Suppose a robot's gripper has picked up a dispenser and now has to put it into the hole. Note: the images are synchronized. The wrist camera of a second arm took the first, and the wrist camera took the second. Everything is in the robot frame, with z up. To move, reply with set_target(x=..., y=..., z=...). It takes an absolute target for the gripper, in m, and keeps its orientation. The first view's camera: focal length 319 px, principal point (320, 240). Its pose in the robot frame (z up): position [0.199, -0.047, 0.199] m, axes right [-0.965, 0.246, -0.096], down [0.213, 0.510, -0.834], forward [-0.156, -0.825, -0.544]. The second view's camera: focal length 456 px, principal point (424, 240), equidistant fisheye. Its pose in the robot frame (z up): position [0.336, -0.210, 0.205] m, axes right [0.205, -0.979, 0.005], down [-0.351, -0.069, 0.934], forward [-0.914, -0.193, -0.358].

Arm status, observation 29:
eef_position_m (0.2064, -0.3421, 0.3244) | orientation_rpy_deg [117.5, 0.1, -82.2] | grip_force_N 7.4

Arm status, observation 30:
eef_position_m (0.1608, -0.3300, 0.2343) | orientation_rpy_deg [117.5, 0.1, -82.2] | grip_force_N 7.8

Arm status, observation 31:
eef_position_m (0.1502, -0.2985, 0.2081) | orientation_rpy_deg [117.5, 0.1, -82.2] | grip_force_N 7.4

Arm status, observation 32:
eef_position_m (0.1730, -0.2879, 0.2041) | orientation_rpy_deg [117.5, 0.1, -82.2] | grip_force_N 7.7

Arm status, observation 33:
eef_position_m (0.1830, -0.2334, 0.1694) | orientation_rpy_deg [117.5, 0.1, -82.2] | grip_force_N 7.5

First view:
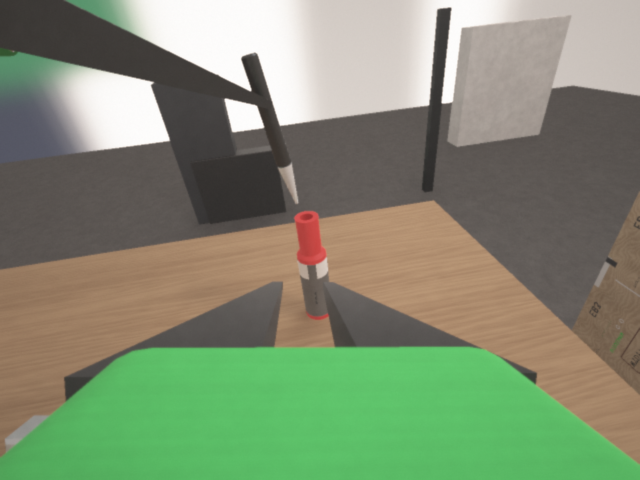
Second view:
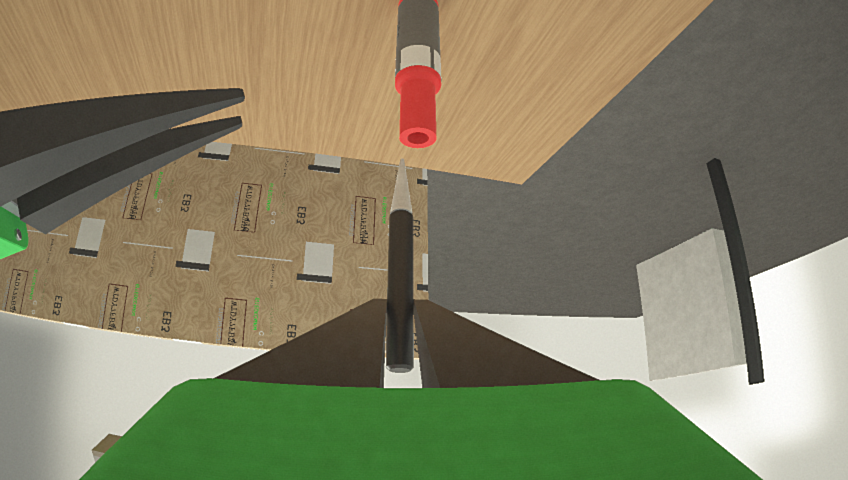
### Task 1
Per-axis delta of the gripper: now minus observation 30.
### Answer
(0.0222, 0.0966, -0.0649)
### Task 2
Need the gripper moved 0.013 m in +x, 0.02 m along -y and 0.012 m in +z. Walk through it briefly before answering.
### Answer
Now at (0.1830, -0.2334, 0.1694)
Move by (0.0130, -0.0200, 0.0120)
x: 0.1830 + 0.0130 = 0.1960
y: -0.2334 - 0.0200 = -0.2534
z: 0.1694 + 0.0120 = 0.1814
So: set_target(x=0.1960, y=-0.2534, z=0.1814)
